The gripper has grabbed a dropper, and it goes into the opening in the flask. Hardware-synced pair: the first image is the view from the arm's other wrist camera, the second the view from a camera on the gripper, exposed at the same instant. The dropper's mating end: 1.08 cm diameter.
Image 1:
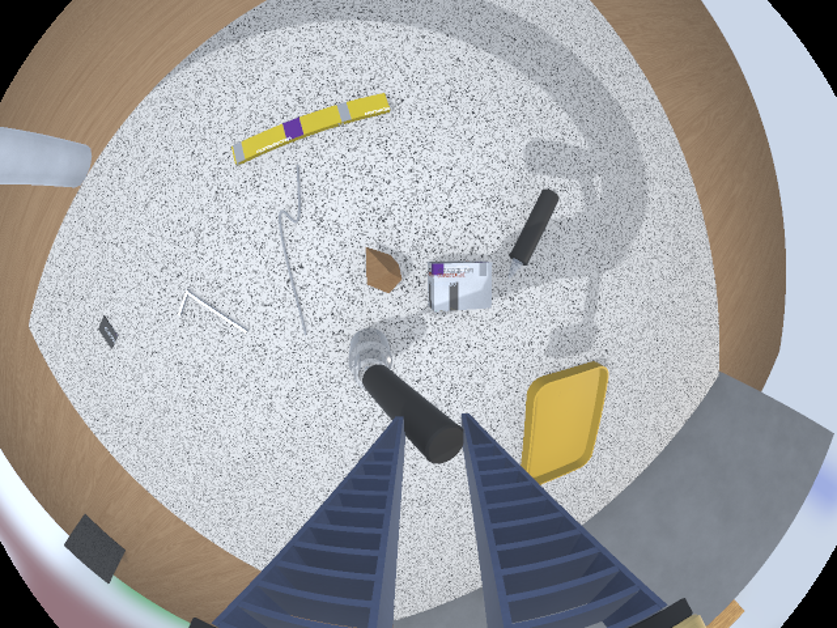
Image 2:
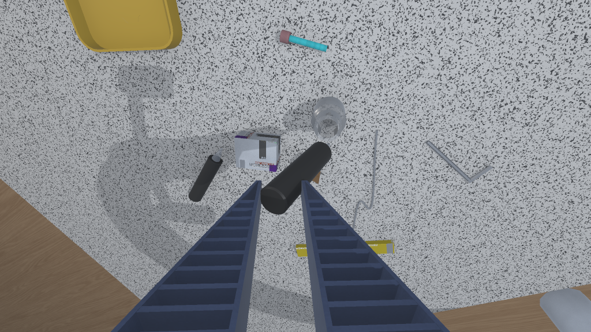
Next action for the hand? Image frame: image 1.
Tilt the dropper's rear end 18 degrees to the left and 3 degrees away from the viewer, pivoting on its tip. Move the dropper 2.9 mm to the right and 10.3 mm away from the viewer. Then guide it straight in.
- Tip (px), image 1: x=366, y=368
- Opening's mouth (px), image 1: x=371, y=374
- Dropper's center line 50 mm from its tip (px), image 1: x=398, y=399
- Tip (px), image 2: x=328, y=144
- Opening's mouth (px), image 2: x=327, y=128
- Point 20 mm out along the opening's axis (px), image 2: x=327, y=136
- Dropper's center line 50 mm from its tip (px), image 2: x=305, y=168
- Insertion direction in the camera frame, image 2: [0.15, -0.44, 0.88]
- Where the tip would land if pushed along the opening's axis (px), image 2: x=329, y=139
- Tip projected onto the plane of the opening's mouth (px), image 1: x=366, y=361
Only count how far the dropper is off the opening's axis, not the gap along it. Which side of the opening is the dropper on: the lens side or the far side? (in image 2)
the far side
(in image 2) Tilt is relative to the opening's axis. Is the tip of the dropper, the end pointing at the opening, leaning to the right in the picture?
Yes
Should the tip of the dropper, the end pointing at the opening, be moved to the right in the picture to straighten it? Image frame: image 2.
No
